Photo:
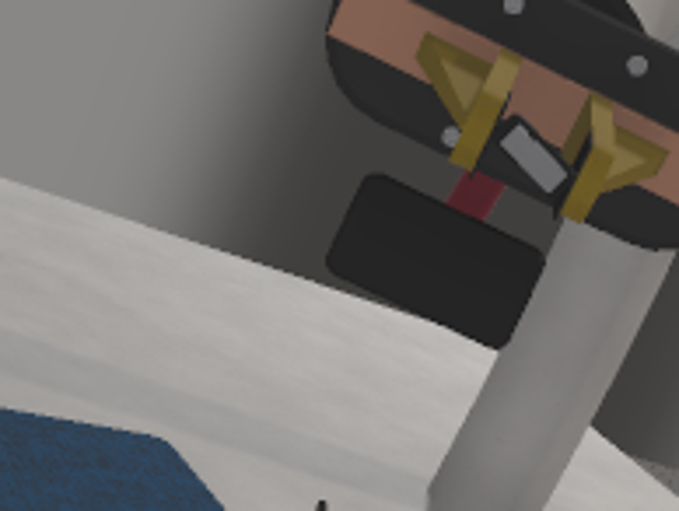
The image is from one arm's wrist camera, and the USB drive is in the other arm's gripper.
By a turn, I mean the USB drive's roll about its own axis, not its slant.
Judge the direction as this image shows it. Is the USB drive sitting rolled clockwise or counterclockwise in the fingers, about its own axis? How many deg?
Clockwise, 20 deg
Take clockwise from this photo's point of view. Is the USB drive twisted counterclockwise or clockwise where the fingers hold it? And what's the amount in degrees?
Clockwise, 20 deg
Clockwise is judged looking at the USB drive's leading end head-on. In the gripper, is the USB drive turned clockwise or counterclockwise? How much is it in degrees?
Clockwise, 20 deg
